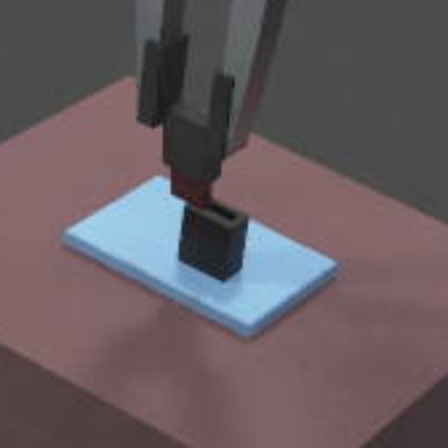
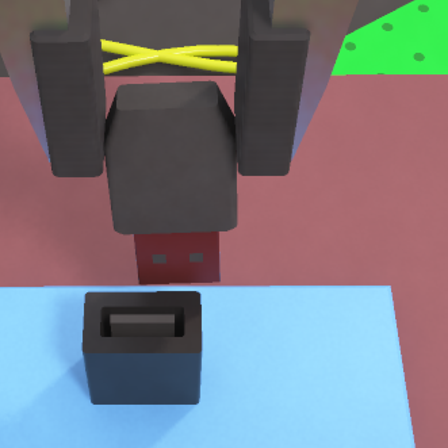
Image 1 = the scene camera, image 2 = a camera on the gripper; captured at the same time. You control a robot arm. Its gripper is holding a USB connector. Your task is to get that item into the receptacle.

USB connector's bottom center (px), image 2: [179, 273]

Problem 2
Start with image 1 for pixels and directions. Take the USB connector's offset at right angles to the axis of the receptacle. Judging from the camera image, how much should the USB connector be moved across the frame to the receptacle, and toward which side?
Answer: 7.8 mm toward the right

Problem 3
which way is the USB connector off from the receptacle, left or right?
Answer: left
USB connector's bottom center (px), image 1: [191, 199]

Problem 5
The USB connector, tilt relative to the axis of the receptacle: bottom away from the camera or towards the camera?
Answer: away

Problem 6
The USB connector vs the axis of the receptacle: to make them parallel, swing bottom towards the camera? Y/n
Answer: yes

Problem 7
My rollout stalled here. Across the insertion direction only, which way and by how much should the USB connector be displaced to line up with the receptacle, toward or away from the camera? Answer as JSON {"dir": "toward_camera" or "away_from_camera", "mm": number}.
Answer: {"dir": "away_from_camera", "mm": 2.0}

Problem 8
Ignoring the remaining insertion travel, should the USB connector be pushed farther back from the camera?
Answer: Yes.
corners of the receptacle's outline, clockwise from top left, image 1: [194, 205], [204, 199], [238, 215], [228, 222]
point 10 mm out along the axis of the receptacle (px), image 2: [140, 289]
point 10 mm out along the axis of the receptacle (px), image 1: [220, 182]
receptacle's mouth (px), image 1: [216, 210]
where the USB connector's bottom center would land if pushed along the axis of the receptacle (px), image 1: [189, 210]
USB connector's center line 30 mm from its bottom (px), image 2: [168, 117]
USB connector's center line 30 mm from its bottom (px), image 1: [192, 122]
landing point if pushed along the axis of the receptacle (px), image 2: [179, 286]

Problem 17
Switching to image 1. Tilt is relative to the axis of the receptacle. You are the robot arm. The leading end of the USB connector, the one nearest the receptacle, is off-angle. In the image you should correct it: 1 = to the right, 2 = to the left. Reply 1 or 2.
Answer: 2

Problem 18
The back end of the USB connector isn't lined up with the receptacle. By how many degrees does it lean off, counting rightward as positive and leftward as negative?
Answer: -4°
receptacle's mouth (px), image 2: [142, 321]

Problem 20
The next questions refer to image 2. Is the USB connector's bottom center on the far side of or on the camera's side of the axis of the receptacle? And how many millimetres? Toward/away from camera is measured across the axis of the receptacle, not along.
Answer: far side, 5.8 mm

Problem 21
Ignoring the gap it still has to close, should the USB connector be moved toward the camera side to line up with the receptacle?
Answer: Yes

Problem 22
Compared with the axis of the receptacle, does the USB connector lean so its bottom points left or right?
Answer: right

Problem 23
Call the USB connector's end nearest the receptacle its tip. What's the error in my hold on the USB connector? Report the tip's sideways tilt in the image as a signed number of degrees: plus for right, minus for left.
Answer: 3°
